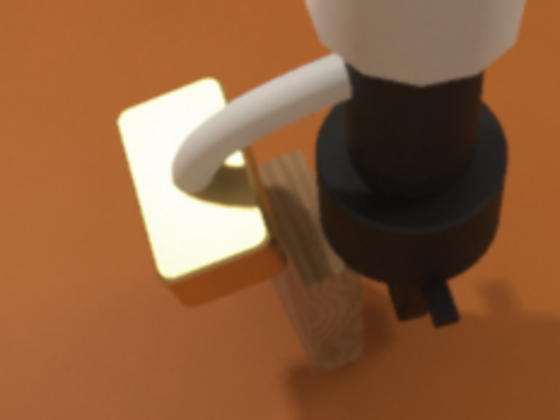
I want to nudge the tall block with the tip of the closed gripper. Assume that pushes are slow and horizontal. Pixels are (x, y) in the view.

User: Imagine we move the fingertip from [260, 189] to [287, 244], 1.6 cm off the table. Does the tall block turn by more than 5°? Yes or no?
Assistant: No
